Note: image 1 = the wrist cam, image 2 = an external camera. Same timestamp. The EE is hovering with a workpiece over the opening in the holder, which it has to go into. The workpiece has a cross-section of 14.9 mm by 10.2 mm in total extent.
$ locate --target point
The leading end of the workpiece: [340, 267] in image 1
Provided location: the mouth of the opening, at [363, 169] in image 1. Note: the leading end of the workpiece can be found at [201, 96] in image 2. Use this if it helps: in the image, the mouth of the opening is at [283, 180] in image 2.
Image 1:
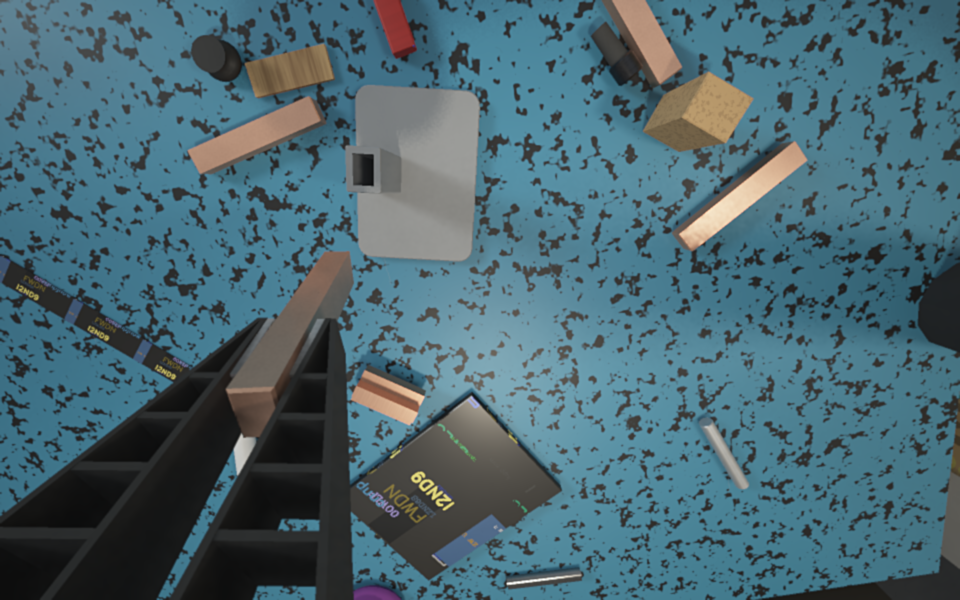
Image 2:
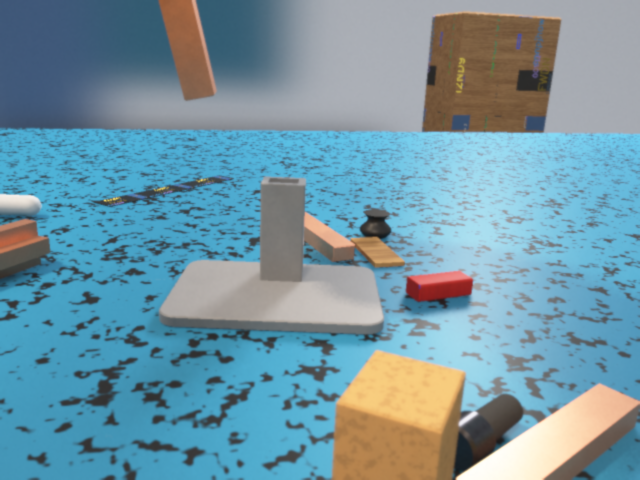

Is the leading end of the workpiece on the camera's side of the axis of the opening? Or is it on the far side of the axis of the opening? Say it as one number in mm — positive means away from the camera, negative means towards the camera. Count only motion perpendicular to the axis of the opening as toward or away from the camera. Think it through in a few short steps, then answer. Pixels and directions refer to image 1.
Image 1: tip at [340, 267], opening at [363, 169]
Image 2: tip at [201, 96], opening at [283, 180]
Let g be the gap along the axis, d the offset away from image 1's camera, and s the offset downward in image 1
s ≈ 41.2 mm
In image 1 it looks 5.5 mm out along the axis: 0.28 g + 0.9 d - 0.34 s = 5.5
In image 2 it looks 40.3 mm out along the axis: 0.98 g + 0.21 d - 0.04 s = 40.3
Solving: g = 40.9 mm, d = 9.0 mm
Answer: +9.0
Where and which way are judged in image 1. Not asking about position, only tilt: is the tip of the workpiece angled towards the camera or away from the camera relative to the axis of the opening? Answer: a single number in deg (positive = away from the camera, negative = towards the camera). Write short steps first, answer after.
Tip at [340, 267]
50 mm back along its center line: [304, 330]
If it were straight, that would be at [282, 299]
The difference has a component of 9.8 px towards the camera
At about 3.16 px/mm, that's 9.8 / 3.16 = 3.1 mm
Its rear end leans asin(3.1 / 50) = 4° that way, so its tip points away from the camera
Answer: +4
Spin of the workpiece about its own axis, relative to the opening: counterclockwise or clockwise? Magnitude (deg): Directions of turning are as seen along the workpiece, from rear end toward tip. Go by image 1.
counterclockwise, 3°
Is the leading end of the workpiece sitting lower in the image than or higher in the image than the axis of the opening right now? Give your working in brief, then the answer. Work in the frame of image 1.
Tip at [340, 267], opening at [363, 169]
Gap along the axis ≈ 40.9 mm
Pushed straight in, it lands at [366, 252]
Its miss has a component of 81.7 px down in the image
Scale that way ≈ 1.98 px/mm
Offset = 81.7 / 1.98 = 41.3 mm
Answer: lower
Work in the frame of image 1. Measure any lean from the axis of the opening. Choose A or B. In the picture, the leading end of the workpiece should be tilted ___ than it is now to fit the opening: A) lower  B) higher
A
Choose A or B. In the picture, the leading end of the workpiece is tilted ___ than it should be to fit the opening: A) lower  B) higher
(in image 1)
B
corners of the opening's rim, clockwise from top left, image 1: [352, 153], [373, 154], [374, 186], [352, 185]
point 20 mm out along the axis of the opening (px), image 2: [284, 142]
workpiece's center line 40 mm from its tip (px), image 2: [180, 11]
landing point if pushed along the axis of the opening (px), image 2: [202, 177]
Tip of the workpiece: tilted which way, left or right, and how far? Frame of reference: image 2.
13° to the right
